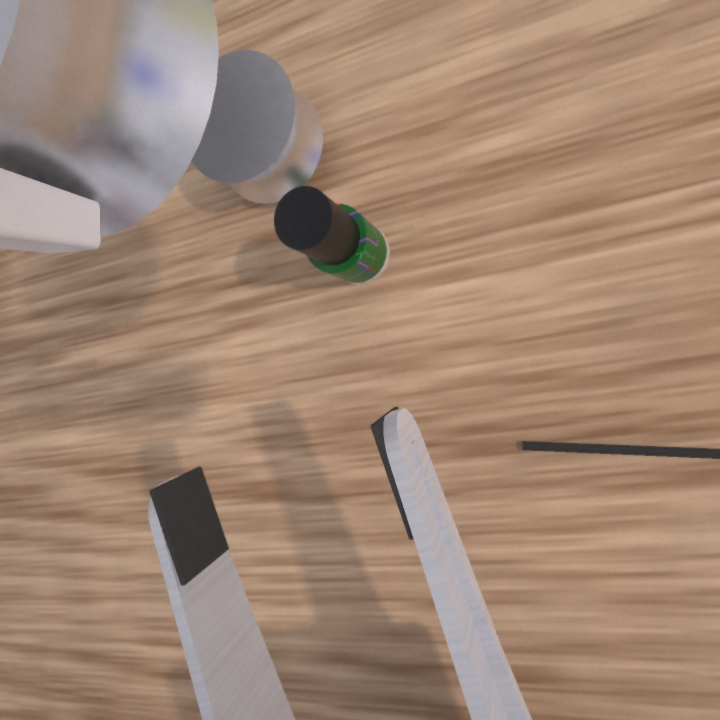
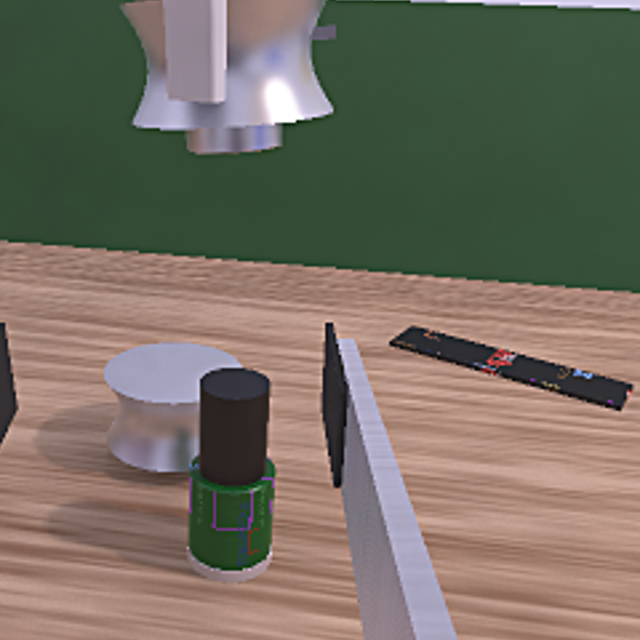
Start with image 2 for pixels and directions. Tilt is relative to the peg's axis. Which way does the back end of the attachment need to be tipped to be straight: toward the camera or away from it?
The back end needs to be tipped toward the camera.
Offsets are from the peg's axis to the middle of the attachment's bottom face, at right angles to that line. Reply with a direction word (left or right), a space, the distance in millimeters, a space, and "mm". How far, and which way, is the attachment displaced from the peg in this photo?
left 2 mm
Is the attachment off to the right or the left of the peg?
It's off to the left.
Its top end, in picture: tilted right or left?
left
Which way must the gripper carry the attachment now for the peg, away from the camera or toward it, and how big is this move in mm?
Toward the camera, 5 mm.
